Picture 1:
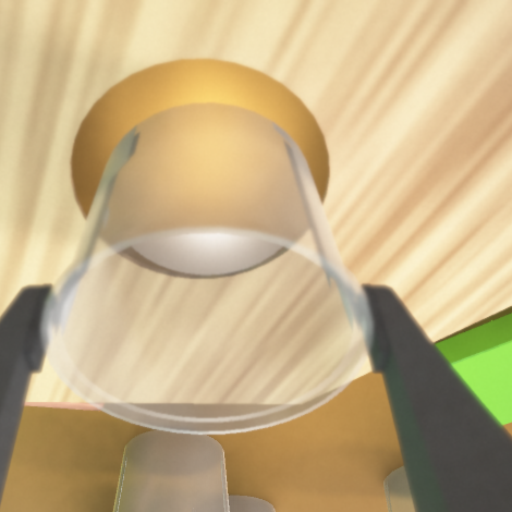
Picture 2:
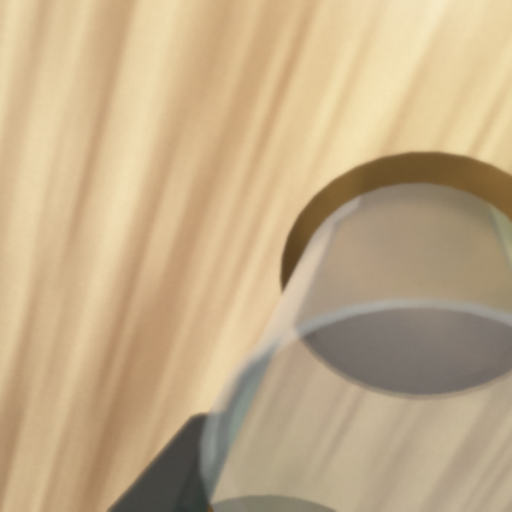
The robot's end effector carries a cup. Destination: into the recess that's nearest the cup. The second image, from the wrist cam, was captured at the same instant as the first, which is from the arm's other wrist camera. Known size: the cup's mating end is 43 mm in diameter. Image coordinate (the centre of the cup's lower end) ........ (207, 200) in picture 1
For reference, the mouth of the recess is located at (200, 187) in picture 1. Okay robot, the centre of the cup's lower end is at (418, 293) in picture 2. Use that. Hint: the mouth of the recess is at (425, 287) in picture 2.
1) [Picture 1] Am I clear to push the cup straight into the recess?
Yes. It's lined up and straight, so push it straight in.
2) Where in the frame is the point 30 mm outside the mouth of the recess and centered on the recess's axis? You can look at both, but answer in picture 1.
(199, 289)
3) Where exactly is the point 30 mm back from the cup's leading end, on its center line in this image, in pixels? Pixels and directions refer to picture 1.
(207, 308)
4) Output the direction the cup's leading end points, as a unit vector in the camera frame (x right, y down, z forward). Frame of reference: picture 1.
[0.00, -0.72, 0.69]
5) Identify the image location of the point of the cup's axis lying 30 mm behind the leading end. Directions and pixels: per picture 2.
(417, 417)
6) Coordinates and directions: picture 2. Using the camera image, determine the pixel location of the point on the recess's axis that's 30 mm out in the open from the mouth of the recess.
(427, 405)
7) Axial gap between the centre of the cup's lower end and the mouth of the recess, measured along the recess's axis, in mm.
3.3 mm
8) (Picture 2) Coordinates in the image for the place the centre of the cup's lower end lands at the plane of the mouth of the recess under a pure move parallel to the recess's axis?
(418, 283)
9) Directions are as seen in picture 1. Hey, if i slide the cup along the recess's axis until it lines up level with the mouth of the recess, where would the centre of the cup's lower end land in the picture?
(207, 191)
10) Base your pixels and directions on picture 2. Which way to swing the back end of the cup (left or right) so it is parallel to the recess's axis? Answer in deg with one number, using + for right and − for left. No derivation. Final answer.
0
